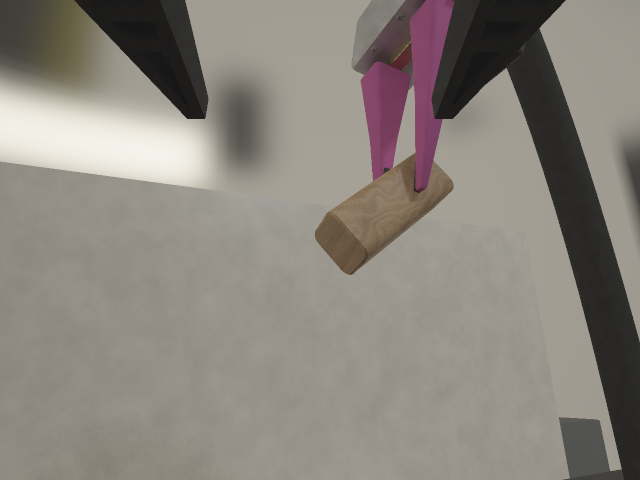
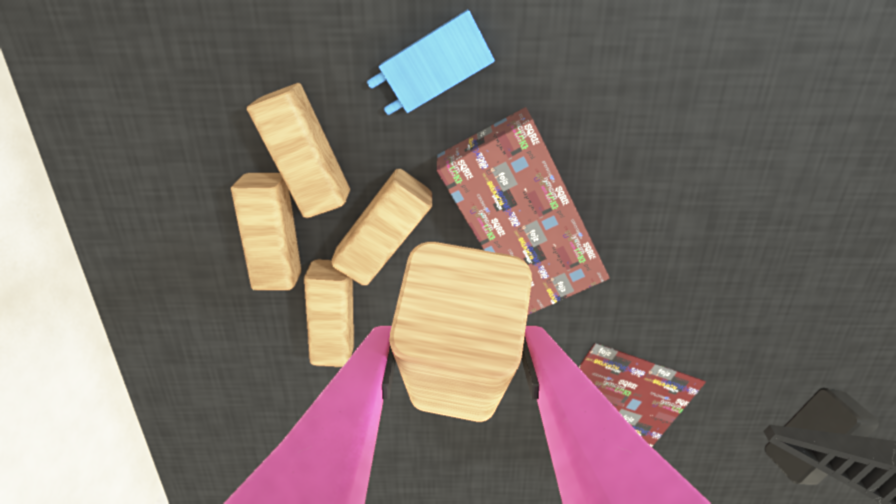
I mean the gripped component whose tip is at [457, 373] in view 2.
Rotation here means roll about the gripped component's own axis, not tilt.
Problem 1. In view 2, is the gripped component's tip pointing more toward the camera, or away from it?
Away
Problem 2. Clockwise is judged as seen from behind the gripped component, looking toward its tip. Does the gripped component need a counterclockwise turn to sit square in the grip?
Yes
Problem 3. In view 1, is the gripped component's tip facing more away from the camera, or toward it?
Toward
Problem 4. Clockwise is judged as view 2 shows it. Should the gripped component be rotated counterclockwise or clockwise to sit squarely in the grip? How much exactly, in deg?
11° counterclockwise
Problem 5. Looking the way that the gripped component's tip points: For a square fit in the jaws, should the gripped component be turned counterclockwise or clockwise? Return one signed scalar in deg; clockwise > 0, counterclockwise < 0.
-11
